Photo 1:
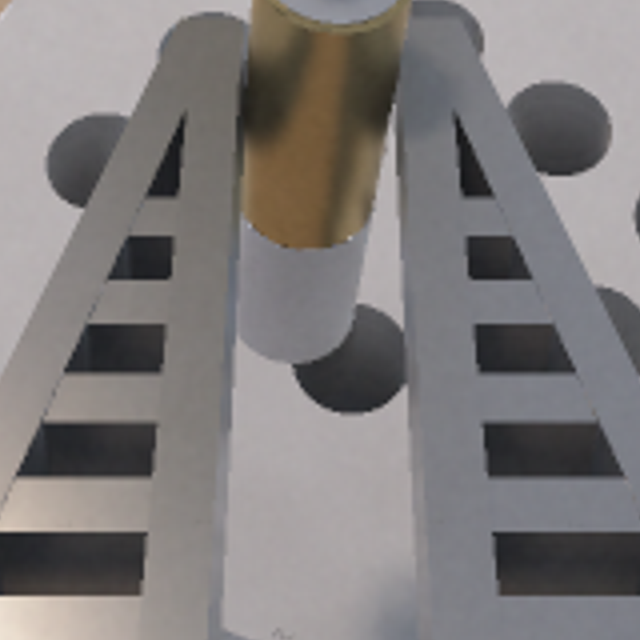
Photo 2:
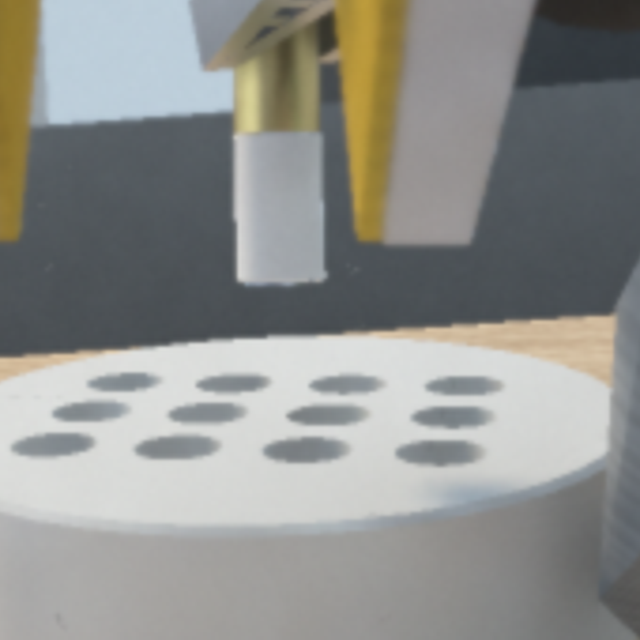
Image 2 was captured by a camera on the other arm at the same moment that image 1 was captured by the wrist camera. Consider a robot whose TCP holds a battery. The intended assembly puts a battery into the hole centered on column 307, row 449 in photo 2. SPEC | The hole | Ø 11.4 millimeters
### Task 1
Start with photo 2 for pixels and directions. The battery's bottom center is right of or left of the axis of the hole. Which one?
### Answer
Left
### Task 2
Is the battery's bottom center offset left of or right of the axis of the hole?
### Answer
Left
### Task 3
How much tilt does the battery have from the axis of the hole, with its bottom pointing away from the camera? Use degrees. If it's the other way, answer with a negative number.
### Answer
-7
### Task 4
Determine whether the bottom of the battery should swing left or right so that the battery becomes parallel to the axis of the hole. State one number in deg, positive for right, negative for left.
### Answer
1
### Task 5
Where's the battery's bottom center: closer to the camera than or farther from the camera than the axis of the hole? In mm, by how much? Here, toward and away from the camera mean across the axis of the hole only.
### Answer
7.2 mm closer
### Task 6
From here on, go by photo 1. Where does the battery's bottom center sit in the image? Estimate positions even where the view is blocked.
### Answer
(290, 309)
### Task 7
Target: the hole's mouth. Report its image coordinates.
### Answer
(351, 357)
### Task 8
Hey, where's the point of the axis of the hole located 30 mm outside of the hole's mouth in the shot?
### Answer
(356, 213)
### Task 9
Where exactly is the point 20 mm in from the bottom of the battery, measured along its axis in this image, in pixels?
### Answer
(308, 175)
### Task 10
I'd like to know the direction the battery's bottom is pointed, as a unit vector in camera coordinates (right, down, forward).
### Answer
[-0.08, 0.62, 0.78]
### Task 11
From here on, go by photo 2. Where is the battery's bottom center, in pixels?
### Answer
(281, 281)
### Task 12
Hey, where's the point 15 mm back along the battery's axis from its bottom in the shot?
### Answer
(278, 156)
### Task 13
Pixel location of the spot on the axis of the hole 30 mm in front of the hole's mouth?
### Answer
(295, 211)
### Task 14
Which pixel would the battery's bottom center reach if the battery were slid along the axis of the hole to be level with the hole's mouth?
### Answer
(290, 467)
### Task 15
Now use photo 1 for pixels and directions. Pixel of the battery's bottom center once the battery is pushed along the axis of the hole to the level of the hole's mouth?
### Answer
(294, 409)
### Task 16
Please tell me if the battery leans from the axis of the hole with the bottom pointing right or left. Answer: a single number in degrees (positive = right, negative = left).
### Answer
-5
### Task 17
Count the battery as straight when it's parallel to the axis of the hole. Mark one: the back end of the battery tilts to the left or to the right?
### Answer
right
